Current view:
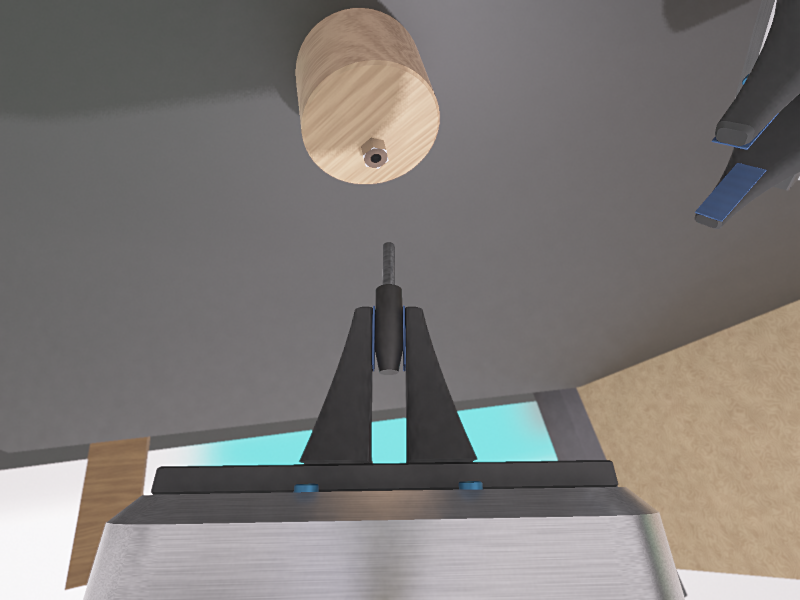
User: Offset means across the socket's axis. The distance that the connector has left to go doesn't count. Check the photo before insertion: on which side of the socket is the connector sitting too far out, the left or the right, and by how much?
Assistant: The left, 2.4 mm
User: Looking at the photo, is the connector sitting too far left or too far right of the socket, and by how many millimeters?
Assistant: Too far left, 2.4 mm
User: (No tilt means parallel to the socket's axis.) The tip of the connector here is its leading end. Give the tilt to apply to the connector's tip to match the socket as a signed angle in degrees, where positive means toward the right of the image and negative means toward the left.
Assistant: -10.2°
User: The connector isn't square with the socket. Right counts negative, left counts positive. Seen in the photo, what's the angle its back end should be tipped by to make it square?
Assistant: -10.2°
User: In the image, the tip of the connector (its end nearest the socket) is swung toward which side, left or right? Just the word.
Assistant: right
